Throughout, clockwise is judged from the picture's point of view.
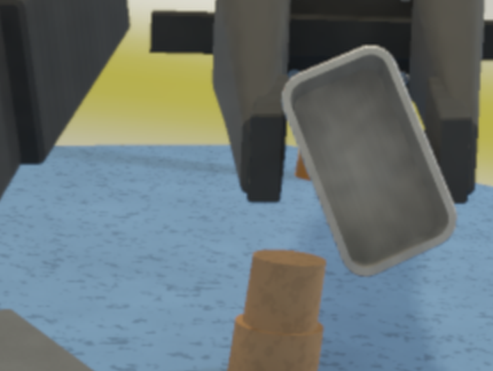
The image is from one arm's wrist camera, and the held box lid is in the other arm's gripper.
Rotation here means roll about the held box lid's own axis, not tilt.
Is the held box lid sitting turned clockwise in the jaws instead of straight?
no
